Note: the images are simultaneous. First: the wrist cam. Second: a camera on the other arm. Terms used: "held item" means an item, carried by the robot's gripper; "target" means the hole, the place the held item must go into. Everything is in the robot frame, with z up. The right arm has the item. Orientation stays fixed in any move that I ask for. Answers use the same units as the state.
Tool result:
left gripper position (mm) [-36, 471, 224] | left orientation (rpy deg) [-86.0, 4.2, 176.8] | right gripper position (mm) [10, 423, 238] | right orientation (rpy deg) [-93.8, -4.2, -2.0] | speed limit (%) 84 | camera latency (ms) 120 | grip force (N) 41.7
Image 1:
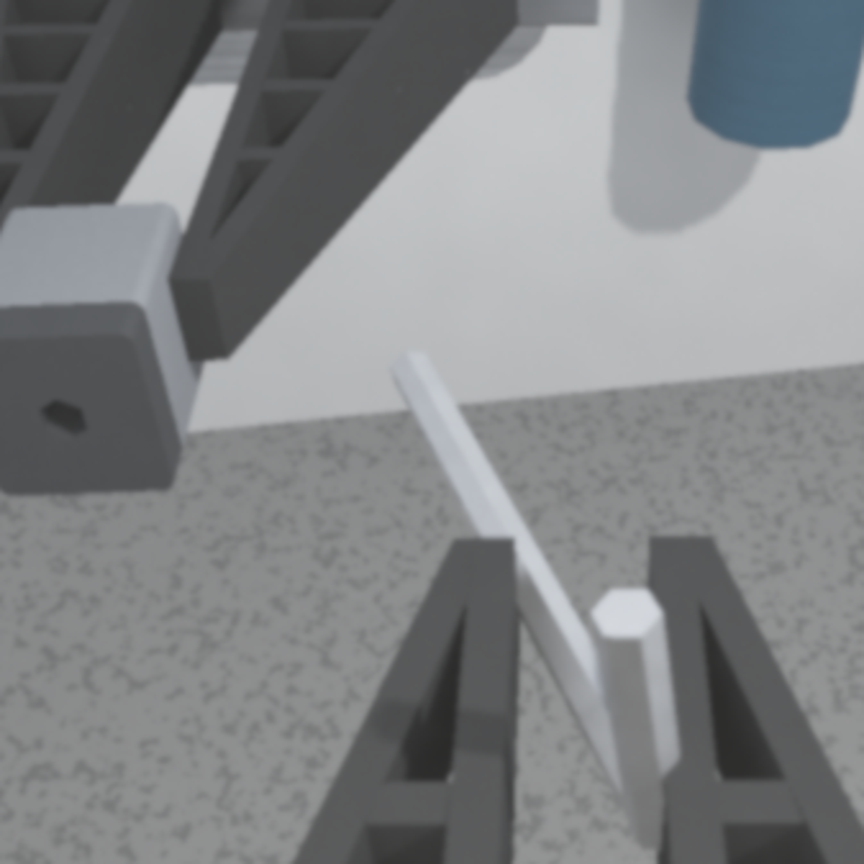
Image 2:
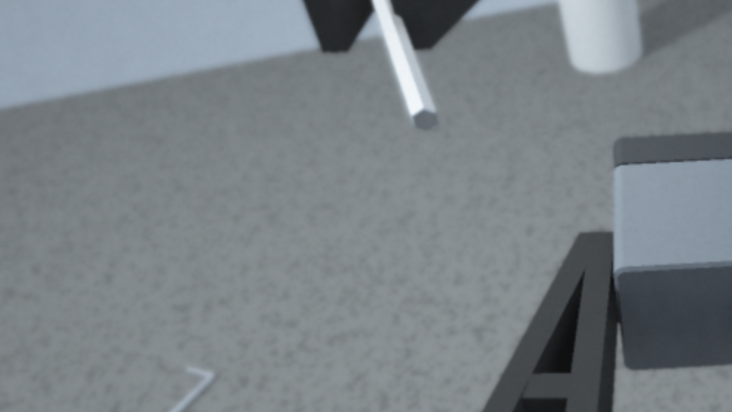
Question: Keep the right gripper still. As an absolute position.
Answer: [10, 423, 238]
